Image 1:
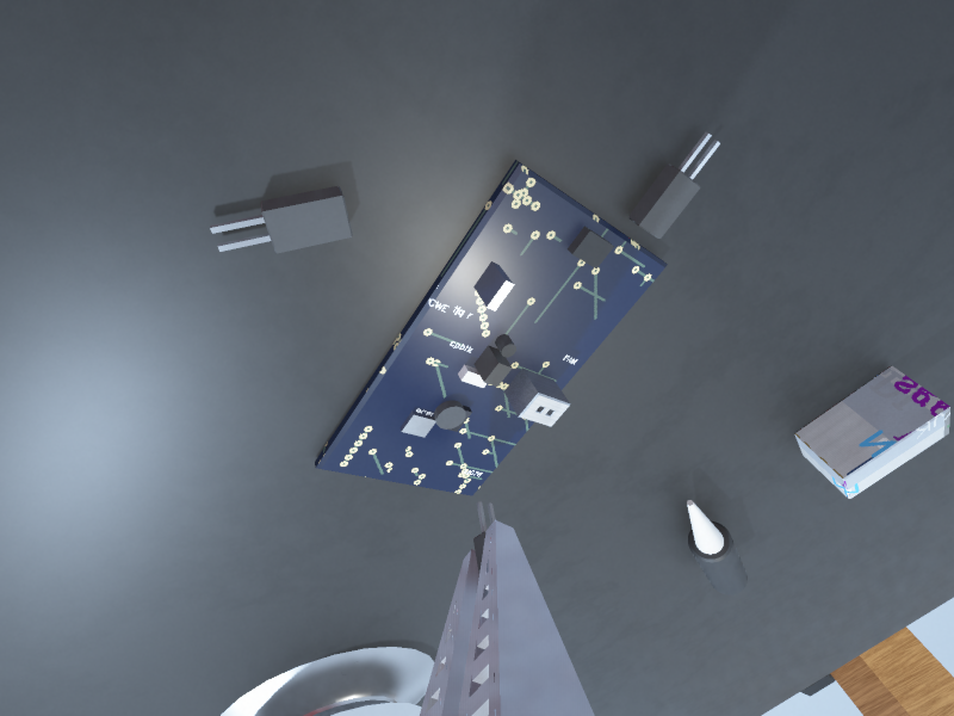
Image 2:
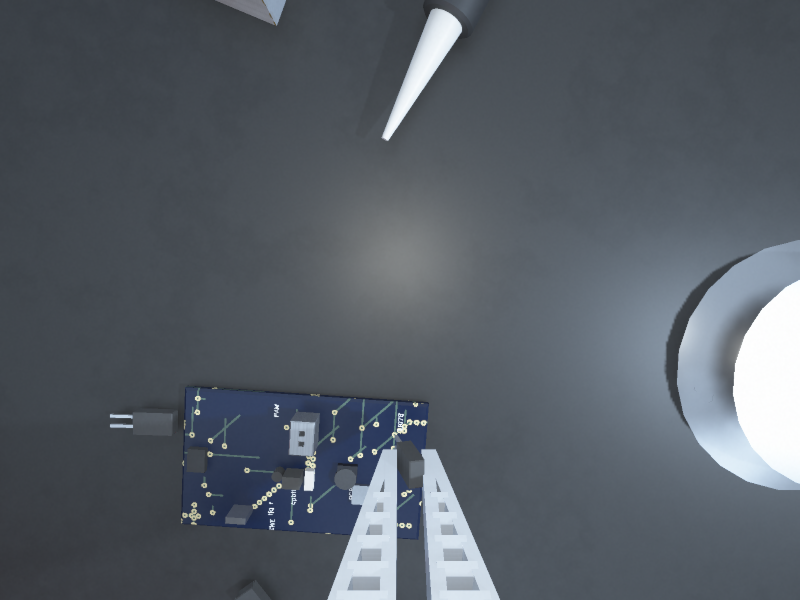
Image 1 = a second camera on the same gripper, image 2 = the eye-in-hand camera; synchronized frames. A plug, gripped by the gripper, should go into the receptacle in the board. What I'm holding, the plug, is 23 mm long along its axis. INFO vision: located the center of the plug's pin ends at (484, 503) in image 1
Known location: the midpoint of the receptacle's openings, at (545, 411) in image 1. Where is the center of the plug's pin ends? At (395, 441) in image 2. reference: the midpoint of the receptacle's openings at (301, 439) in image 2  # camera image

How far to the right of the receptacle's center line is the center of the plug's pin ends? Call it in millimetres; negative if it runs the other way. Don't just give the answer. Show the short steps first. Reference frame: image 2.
Tip at (395, 441), receptacle at (301, 439)
Gap along the axis ≈ 2.4 mm
Pushed straight in, it lands at (396, 439)
Its miss has a component of 90.9 px to the right
Scale that way ≈ 3.04 px/mm
Offset = 90.9 / 3.04 = 29.9 mm
Final answer: 29.9
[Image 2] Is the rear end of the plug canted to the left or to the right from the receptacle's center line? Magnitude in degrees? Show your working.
Tip at (395, 441)
20 mm back along its center line: (414, 470)
If it were straight, that would be at (395, 469)
The difference has a component of 18.6 px to the right
At about 3.54 px/mm, that's 18.6 / 3.54 = 5.3 mm
Its rear end leans asin(5.3 / 20) = 15° that way, so its tip points to the left
Final answer: 15° right
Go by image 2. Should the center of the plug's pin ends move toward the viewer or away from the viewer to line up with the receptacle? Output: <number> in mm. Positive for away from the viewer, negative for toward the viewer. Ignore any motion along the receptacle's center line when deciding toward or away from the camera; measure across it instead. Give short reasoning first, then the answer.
Image 2: tip at (395, 441), receptacle at (301, 439)
Image 1: tip at (484, 503), receptacle at (545, 411)
Let g be the gap along the axis, d the offset away from image 2's camera, and s the offset to the right in image 2
s ≈ 29.9 mm
In image 2 it looks -12.8 mm out along the axis: 0.41 g + 0.89 d - 0.2 s = -12.8
In image 1 it looks 12.0 mm out along the axis: 0.79 g - 0.59 d + 0.16 s = 12.0
Solving: g = 2.5 mm, d = -8.8 mm
Final answer: 8.8
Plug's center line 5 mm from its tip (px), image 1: (487, 521)
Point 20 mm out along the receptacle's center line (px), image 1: (584, 473)
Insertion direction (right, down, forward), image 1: [-0.34, -0.60, 0.72]
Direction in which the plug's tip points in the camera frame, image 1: [-0.17, -0.78, 0.60]
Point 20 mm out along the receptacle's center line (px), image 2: (286, 466)
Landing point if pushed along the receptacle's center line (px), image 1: (481, 496)
